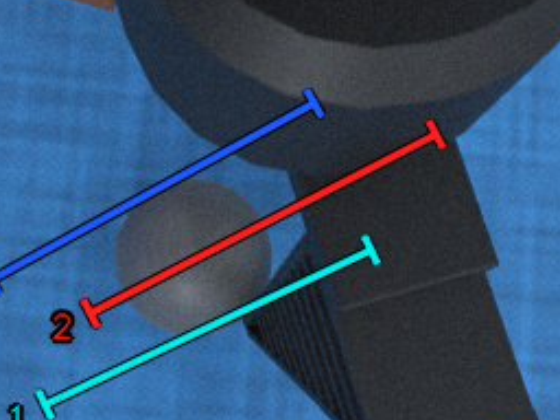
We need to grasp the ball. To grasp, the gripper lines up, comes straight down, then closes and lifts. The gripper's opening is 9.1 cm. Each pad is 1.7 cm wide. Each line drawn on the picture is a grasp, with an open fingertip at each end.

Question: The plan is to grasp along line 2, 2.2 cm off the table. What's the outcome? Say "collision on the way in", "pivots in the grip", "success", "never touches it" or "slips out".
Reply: success
